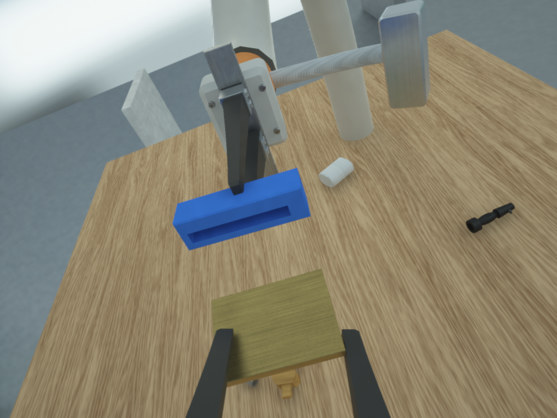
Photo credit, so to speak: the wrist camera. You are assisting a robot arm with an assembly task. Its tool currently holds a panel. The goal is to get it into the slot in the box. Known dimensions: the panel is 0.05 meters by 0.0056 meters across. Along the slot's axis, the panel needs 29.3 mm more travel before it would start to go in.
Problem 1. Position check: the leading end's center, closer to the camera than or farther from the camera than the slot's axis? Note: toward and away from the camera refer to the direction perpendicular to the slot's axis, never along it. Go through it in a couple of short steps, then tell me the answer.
Leading end at (267, 287), slot at (238, 224)
Gap along the axis ≈ 29.3 mm
Pushed straight in, it lands at (264, 241)
Its miss has a component of 17.6 px farther from the camera
Scale that way ≈ 1.55 px/mm
Offset = 17.6 / 1.55 = 11.4 mm
Final answer: farther
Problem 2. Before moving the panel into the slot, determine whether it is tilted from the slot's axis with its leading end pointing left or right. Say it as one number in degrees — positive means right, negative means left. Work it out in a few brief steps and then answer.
Leading end at (267, 287)
30 mm back along its center line: (279, 355)
If it were straight, that would be at (271, 348)
The difference has a component of 8.9 px right
At about 2.63 px/mm, that's 8.9 / 2.63 = 3.4 mm
Its tail end leans asin(3.4 / 30) = 7° that way, so its leading end points left
Final answer: -7
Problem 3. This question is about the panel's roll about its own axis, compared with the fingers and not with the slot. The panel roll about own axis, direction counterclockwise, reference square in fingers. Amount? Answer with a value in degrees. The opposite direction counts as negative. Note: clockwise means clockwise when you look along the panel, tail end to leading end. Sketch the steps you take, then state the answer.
Across its leading end, its midline runs from (213, 302) to (322, 271)
Square in the fingers, that would run from (209, 296) to (323, 277)
So it's rolled about 13° counterclockwise
Final answer: 13
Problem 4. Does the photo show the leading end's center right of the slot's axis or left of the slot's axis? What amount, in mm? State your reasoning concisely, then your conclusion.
Leading end at (267, 287), slot at (238, 224)
Gap along the axis ≈ 29.3 mm
Pushed straight in, it lands at (264, 241)
Its miss has a component of 25.6 px right
Scale that way ≈ 2.05 px/mm
Offset = 25.6 / 2.05 = 12.5 mm
Final answer: right, 12.5 mm
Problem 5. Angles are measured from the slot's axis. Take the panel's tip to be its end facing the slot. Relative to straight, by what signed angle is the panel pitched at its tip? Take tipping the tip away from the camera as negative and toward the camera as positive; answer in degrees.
+12°
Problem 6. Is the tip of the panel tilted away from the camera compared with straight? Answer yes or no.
no
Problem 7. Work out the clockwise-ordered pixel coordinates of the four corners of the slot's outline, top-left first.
(187, 234), (287, 205), (291, 215), (192, 243)
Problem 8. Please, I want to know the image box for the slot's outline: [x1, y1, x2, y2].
[187, 205, 291, 243]
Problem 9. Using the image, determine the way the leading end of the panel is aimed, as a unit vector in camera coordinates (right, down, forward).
[-0.17, -0.75, 0.64]
